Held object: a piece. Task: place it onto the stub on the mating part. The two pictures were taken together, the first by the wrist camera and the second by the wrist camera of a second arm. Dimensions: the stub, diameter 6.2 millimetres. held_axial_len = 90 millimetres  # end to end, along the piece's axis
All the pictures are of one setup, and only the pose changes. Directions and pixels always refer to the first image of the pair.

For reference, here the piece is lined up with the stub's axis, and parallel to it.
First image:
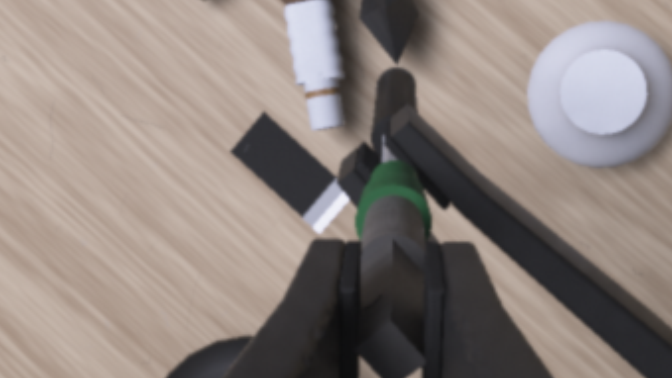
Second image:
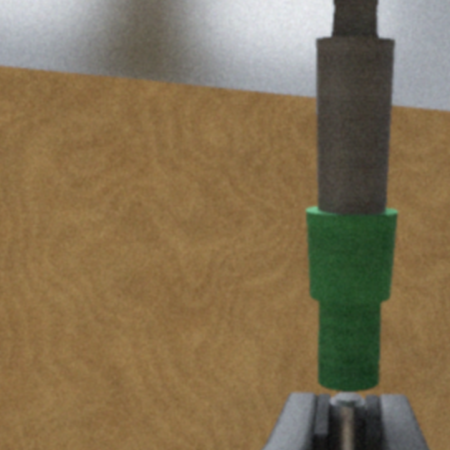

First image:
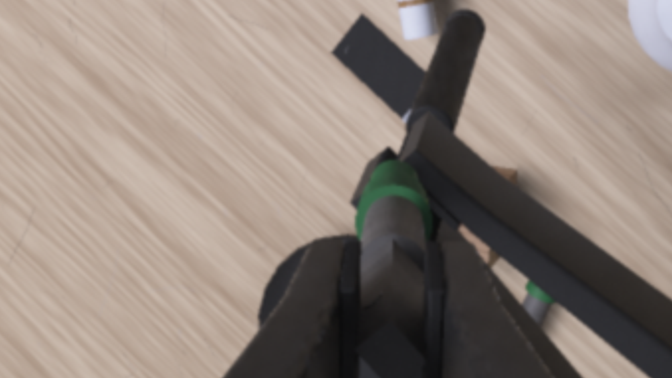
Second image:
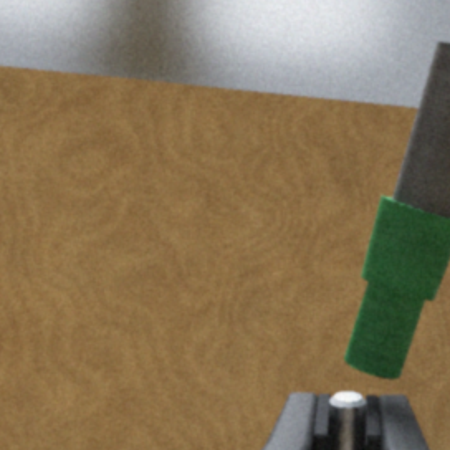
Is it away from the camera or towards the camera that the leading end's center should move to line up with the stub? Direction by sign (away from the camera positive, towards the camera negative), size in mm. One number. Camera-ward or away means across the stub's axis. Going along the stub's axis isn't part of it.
6
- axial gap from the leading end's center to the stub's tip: 3 mm

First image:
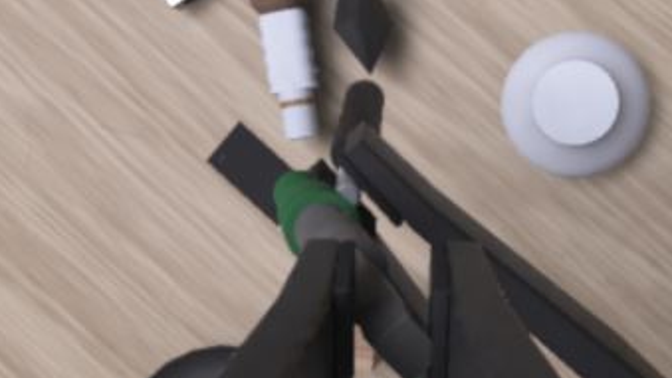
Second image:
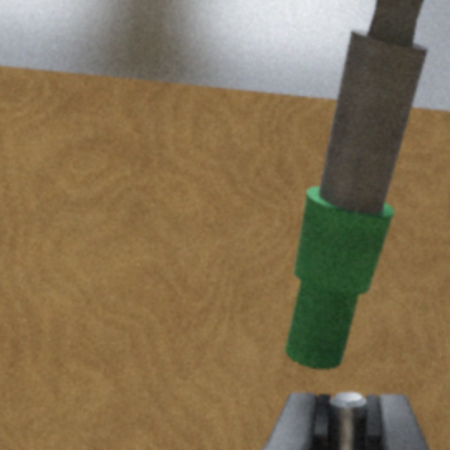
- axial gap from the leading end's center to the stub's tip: 4 mm
